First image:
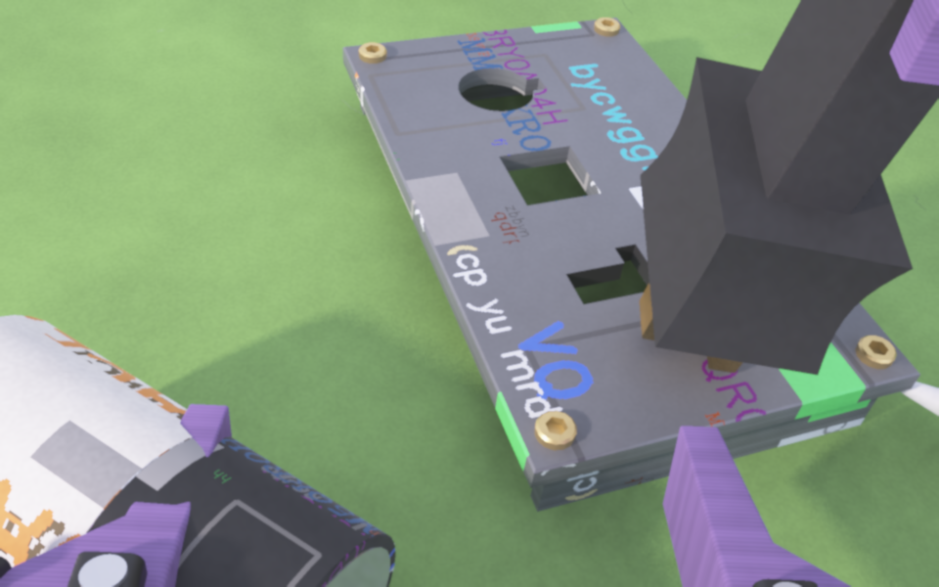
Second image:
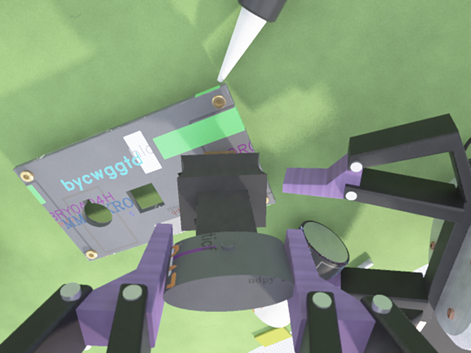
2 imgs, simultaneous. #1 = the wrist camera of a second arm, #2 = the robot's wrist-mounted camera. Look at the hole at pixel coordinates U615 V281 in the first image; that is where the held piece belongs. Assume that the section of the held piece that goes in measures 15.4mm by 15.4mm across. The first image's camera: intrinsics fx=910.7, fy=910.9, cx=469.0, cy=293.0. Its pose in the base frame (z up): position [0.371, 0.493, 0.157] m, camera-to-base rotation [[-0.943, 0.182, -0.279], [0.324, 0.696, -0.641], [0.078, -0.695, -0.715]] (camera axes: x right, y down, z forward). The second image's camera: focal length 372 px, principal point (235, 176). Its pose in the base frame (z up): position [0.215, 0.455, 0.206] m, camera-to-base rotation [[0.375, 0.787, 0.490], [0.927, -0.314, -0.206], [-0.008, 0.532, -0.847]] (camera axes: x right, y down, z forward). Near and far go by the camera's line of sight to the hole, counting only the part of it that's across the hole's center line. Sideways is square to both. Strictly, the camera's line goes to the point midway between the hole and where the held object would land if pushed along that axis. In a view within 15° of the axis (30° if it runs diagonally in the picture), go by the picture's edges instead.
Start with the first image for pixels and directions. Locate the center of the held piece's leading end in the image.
(683, 329)
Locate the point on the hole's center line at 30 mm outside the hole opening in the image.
(653, 141)
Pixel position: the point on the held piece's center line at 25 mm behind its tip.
(749, 226)
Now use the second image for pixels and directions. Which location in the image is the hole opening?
(197, 180)
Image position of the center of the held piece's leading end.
(219, 165)
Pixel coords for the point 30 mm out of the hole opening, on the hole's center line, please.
(191, 217)
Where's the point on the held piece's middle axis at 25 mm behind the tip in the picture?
(221, 187)
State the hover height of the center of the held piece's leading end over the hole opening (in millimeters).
1.7
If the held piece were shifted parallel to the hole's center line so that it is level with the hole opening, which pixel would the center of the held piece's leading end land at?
(220, 163)
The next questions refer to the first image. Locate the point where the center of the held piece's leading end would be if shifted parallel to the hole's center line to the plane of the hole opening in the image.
(681, 335)
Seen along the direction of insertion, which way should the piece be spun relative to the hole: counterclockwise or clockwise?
It should be spun counterclockwise.
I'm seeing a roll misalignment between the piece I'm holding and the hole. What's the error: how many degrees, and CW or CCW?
21.7° CW
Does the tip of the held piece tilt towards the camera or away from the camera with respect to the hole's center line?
away
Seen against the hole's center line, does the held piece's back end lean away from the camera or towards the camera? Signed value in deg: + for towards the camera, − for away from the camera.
2.3
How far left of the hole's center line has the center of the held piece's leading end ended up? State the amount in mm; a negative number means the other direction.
-13.2
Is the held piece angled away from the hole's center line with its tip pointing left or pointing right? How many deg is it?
8.4° left
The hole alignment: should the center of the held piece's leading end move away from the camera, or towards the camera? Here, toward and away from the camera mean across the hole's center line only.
away
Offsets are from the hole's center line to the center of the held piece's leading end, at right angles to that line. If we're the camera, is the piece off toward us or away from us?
toward us
